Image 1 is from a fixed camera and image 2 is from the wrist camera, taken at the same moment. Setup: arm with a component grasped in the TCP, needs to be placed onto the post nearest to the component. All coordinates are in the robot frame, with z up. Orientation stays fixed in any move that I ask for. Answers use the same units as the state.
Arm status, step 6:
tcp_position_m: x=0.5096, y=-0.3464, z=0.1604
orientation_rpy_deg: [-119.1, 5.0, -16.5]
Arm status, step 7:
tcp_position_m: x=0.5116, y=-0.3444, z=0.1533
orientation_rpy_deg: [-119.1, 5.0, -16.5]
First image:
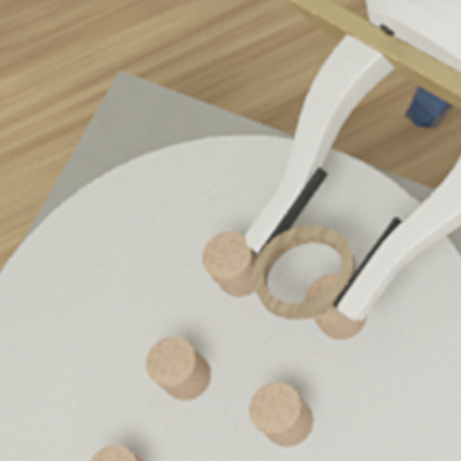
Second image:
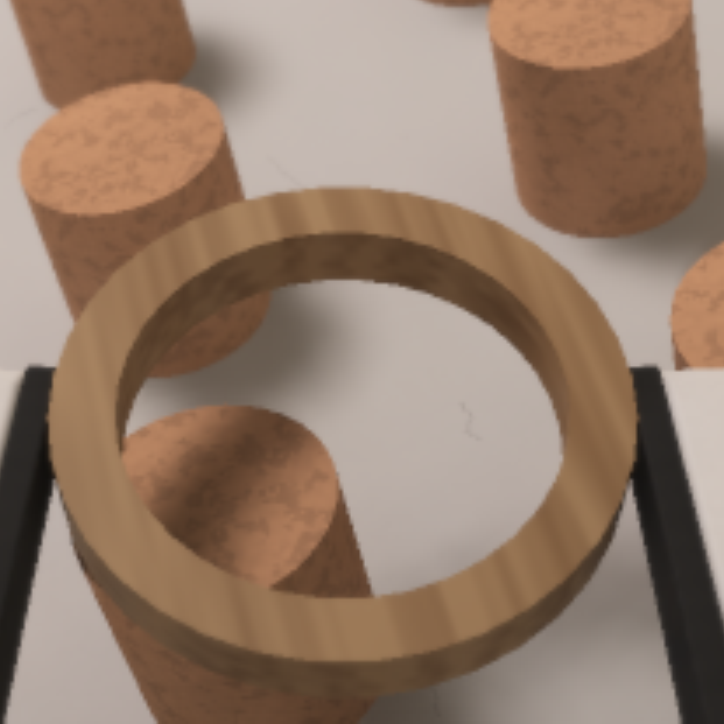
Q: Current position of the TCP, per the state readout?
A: x=0.5116, y=-0.3444, z=0.1533
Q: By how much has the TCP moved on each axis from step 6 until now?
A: x=0.0020, y=0.0020, z=-0.0071
